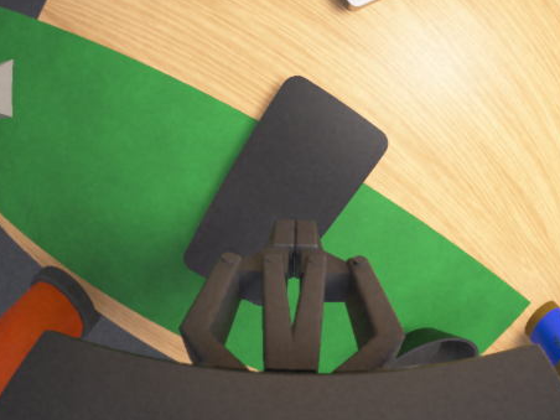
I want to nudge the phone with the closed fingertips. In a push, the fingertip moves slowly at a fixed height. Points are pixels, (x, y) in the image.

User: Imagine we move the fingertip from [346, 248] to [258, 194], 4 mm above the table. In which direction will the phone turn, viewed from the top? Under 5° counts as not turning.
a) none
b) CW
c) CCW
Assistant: a

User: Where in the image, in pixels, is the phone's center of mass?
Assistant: [276, 205]

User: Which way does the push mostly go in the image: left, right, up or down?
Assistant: left
